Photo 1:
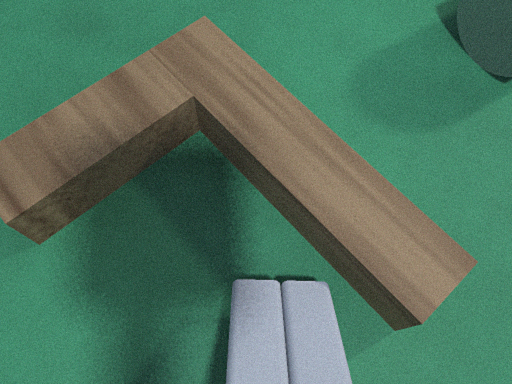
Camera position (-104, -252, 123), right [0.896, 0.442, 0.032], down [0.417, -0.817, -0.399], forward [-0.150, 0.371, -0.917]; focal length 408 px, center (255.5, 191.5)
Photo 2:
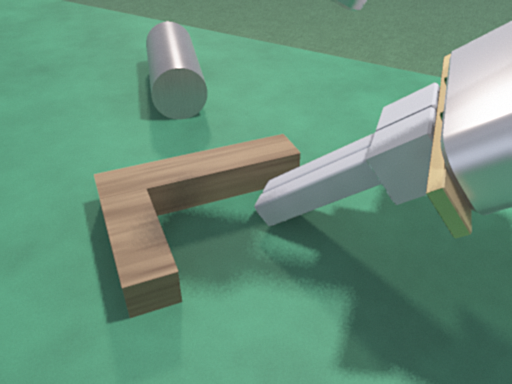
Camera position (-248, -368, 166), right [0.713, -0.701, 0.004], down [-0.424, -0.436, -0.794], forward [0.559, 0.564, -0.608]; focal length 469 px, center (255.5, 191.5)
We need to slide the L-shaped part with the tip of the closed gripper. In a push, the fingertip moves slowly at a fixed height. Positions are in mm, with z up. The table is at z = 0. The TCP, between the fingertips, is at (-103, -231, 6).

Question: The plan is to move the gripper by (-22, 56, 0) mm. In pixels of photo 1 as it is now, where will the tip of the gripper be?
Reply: (289, 119)

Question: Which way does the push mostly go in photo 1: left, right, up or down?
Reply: up

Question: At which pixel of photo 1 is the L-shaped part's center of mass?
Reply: (222, 155)

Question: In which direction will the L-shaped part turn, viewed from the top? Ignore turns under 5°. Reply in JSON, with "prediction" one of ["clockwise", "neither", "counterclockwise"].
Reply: {"prediction": "counterclockwise"}
